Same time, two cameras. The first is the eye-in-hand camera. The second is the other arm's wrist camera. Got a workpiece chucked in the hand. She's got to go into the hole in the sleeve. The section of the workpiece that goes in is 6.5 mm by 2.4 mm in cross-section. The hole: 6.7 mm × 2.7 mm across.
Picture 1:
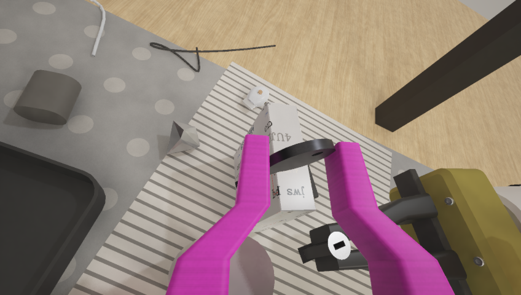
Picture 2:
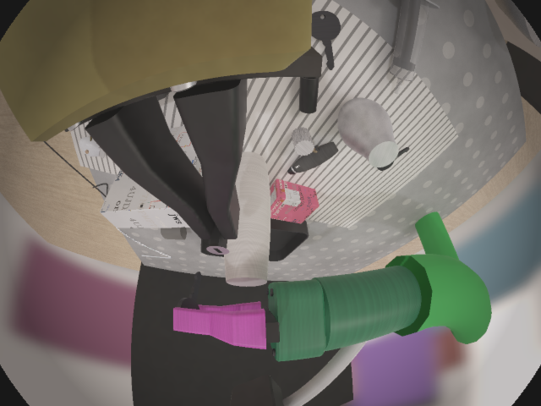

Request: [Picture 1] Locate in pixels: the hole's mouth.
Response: [339, 245]

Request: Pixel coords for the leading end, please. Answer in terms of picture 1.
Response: [237, 185]

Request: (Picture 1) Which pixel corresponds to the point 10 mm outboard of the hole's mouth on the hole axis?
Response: [352, 242]

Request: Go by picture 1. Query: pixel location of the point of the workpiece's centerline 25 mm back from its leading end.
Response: [274, 168]

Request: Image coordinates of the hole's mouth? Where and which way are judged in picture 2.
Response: [217, 250]

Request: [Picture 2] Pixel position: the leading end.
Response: [198, 272]

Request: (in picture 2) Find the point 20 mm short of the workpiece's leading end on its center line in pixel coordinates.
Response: [193, 293]

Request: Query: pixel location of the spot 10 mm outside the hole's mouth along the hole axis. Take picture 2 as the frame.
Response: [215, 268]

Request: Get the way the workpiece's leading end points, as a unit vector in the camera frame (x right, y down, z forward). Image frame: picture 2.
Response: [-0.04, -0.55, 0.83]

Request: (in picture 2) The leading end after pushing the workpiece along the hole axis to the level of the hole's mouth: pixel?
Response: [199, 271]

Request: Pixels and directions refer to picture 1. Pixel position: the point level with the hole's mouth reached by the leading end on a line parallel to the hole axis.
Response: [237, 186]

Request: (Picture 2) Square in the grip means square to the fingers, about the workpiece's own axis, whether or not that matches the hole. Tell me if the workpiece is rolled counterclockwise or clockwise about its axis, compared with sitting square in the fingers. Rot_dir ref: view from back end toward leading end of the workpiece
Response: counterclockwise

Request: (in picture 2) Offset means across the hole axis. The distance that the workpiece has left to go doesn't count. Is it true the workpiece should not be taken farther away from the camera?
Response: Yes

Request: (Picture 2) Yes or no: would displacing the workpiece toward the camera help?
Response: Yes

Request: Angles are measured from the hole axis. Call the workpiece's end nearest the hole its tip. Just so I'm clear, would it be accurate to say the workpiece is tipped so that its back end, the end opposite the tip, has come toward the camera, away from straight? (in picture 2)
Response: Yes

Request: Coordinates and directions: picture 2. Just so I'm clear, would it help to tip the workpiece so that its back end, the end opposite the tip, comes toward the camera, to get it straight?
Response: No

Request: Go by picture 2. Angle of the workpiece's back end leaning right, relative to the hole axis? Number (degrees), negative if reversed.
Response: -5

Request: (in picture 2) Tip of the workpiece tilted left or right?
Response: Right
